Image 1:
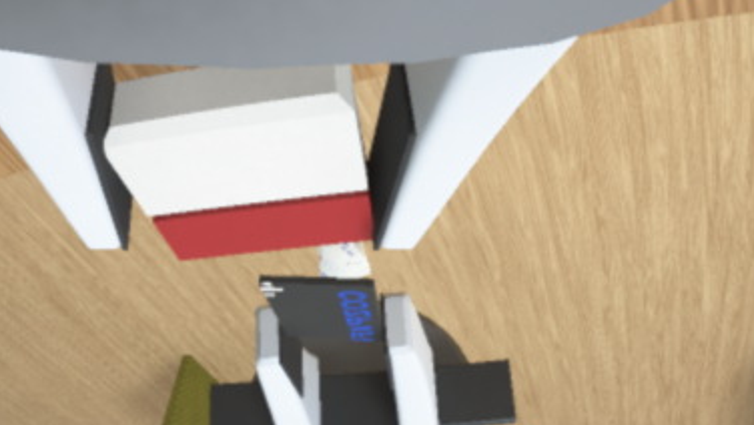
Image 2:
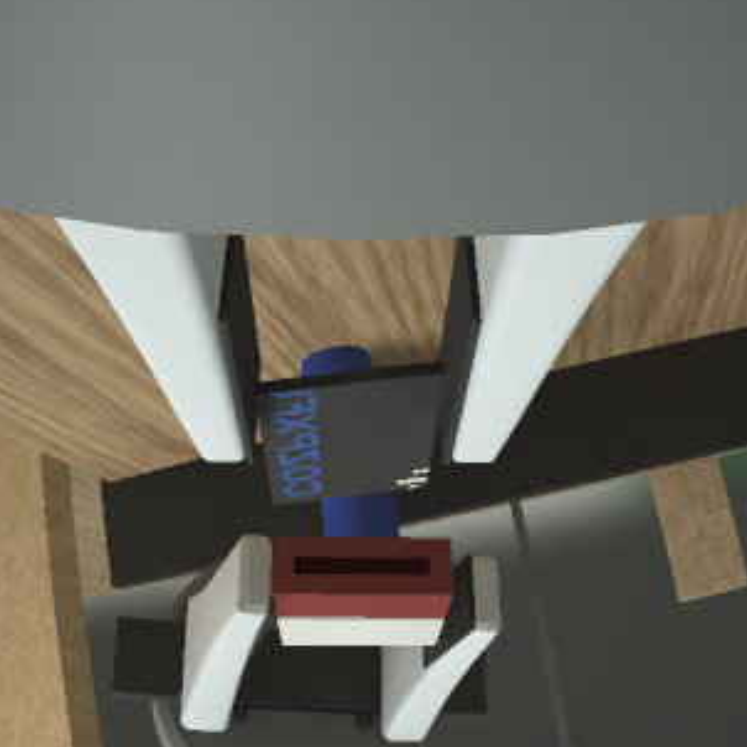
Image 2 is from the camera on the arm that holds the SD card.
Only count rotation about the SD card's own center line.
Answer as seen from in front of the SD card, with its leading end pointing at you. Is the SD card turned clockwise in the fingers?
Yes

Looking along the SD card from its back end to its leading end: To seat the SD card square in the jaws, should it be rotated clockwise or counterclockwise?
Clockwise
